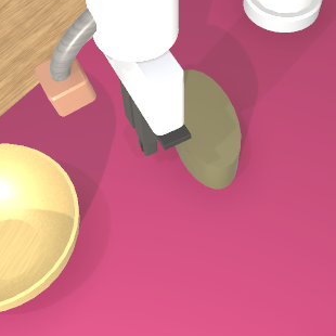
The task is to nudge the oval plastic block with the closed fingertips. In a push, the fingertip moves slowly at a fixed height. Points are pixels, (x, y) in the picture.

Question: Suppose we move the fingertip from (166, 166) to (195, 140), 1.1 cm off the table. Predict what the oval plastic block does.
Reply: It slides along with almost no turn.
